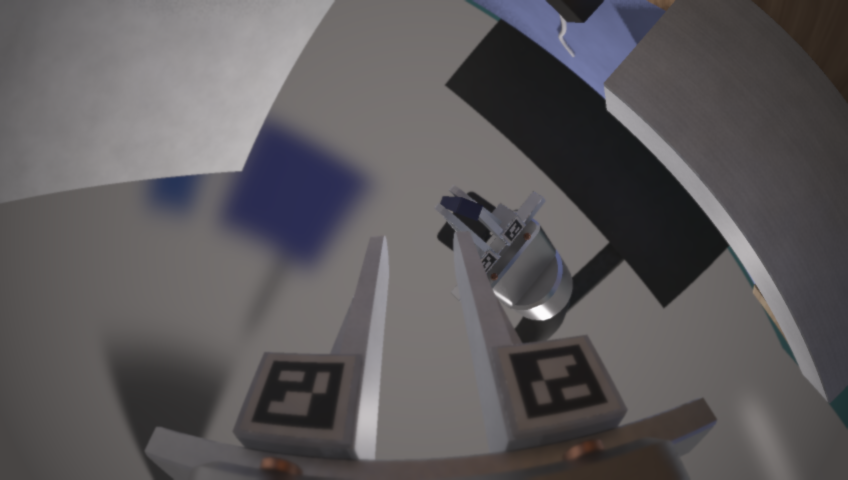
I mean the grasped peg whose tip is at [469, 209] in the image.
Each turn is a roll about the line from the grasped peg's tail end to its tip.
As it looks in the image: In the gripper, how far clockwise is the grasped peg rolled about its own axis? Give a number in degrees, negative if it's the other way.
-19
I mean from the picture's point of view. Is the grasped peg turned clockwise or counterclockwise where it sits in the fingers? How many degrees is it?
Counterclockwise, 19°
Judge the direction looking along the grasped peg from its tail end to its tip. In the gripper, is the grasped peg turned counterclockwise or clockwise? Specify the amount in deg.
Clockwise, 19°
